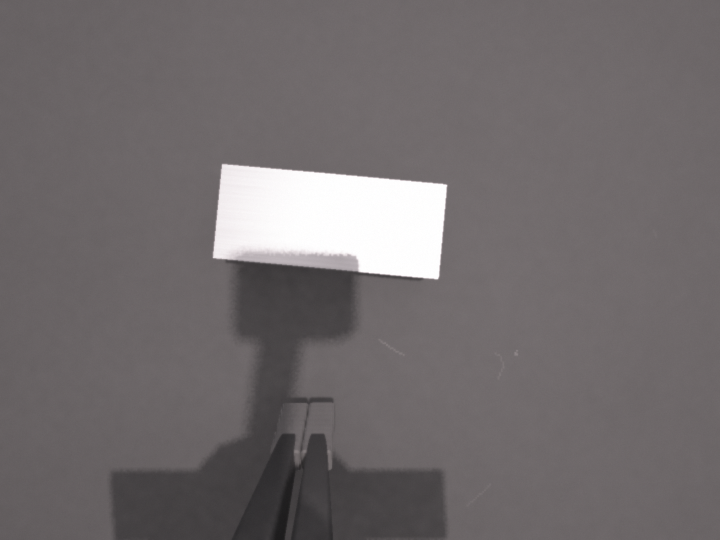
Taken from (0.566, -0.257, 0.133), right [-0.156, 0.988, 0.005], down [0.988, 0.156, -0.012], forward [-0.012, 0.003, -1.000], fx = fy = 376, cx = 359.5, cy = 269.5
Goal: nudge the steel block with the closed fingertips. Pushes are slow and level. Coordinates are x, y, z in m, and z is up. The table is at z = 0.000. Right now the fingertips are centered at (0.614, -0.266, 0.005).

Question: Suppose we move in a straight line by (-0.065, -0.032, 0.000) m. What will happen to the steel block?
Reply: It slides, and turns clockwise by about 30° (seen from above).
